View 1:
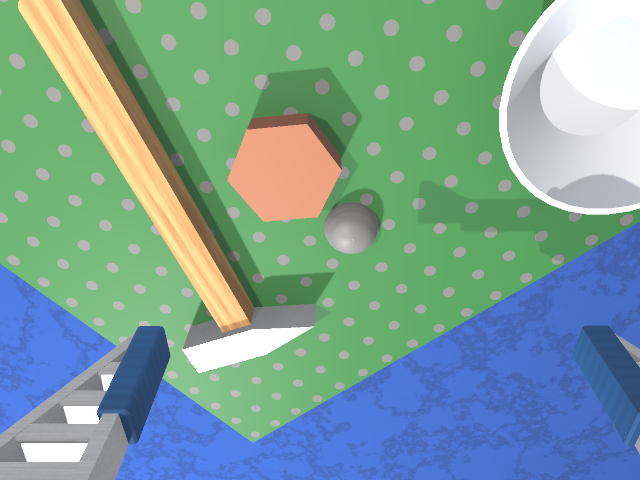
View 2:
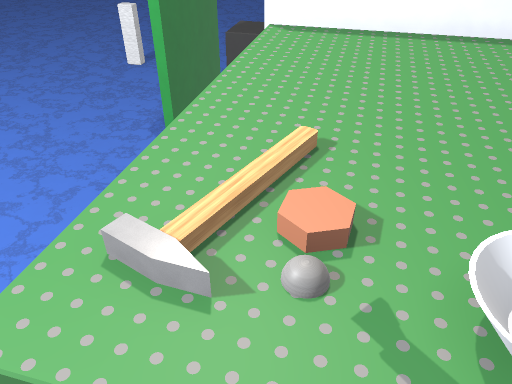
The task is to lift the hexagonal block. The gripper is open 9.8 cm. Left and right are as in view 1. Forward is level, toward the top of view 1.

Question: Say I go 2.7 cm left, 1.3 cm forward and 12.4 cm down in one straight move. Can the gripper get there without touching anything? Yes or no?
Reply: Yes
